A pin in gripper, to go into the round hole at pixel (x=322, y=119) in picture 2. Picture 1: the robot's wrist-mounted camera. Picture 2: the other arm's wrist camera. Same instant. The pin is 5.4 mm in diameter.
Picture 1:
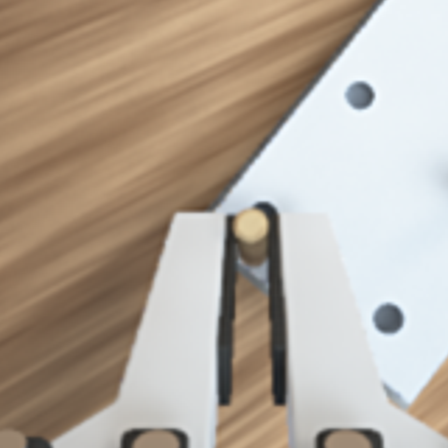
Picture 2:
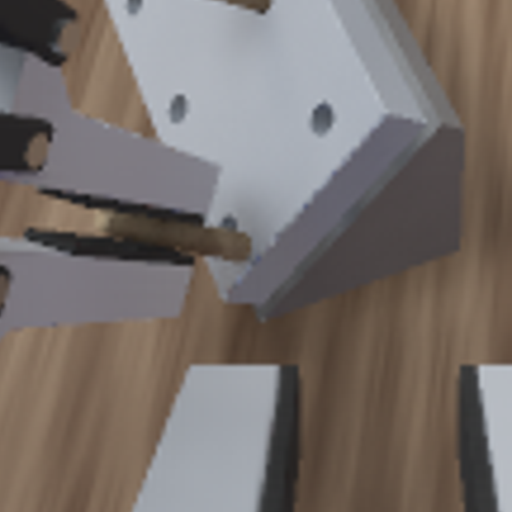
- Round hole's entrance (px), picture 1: (388, 319)
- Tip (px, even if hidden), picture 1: (253, 253)
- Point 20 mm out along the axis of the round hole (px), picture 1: (401, 332)
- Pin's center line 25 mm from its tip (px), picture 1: (250, 227)
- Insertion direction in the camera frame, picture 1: [0.08, 0.16, 0.98]
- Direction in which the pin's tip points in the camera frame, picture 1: [0.02, 0.34, 0.94]
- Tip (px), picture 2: (246, 249)
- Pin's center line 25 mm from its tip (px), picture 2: (114, 220)
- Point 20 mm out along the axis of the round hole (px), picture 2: (227, 99)
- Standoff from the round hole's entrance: 0.5 mm
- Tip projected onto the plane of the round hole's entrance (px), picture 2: (248, 249)
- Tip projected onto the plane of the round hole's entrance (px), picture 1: (253, 253)
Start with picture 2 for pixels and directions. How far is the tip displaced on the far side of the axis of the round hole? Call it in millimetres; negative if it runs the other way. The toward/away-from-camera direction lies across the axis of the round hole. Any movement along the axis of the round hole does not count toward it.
13.8
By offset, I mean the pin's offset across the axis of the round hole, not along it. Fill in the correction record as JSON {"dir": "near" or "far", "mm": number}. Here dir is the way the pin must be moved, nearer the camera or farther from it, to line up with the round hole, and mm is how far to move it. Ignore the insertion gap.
{"dir": "near", "mm": 13.8}
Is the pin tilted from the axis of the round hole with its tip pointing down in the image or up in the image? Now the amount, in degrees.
Down, 3.9°
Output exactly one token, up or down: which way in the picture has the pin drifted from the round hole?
down
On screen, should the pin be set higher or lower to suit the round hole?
higher
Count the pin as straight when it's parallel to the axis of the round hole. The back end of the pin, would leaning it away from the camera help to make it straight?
No
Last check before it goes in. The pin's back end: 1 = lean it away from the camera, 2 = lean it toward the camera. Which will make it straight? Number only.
2
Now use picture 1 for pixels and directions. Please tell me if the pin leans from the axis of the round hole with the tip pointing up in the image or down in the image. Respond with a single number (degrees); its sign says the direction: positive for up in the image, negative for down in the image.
-11.0
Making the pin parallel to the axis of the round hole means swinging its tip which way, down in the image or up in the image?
Up
